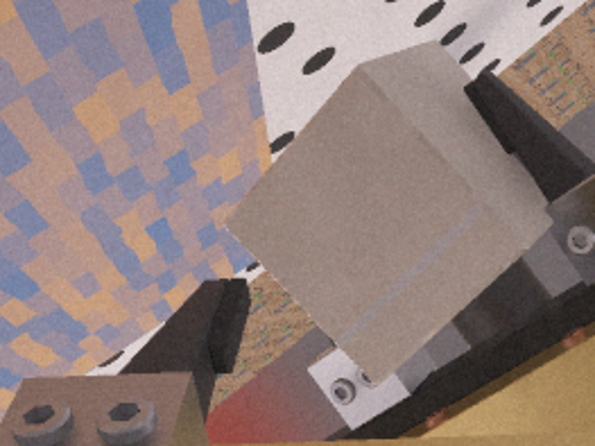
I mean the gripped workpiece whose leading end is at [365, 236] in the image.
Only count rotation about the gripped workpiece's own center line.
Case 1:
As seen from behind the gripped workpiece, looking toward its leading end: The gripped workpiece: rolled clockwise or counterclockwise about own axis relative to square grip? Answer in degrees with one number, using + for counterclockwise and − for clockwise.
-9
